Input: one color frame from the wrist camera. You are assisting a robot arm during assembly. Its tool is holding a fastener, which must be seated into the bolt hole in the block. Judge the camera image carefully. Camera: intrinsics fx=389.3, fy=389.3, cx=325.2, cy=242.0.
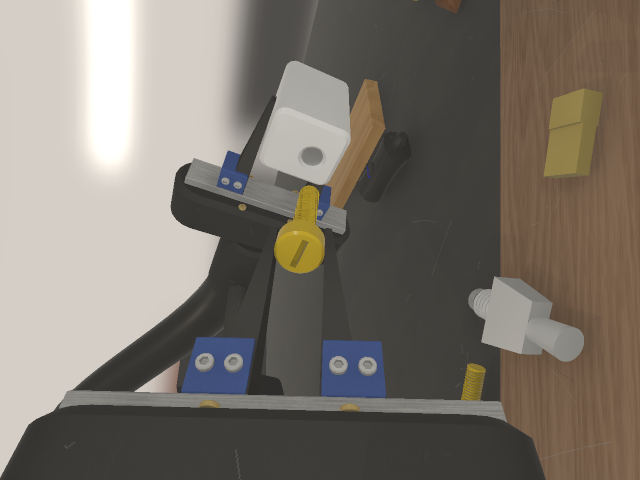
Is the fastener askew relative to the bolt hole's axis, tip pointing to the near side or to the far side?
Far side
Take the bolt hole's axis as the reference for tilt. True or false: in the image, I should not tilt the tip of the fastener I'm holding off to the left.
False
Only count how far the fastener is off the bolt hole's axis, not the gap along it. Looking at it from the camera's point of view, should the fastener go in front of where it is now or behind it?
front
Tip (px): (309, 194)
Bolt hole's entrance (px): (312, 158)
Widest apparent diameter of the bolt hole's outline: 22 px
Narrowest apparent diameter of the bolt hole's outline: 18 px
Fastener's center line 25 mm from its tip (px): (305, 217)
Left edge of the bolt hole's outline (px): (301, 157)
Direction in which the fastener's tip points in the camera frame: [0.04, -0.52, 0.85]
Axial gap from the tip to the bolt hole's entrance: 16 mm
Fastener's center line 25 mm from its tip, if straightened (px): (306, 229)
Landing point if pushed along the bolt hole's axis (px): (310, 175)
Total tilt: 14°
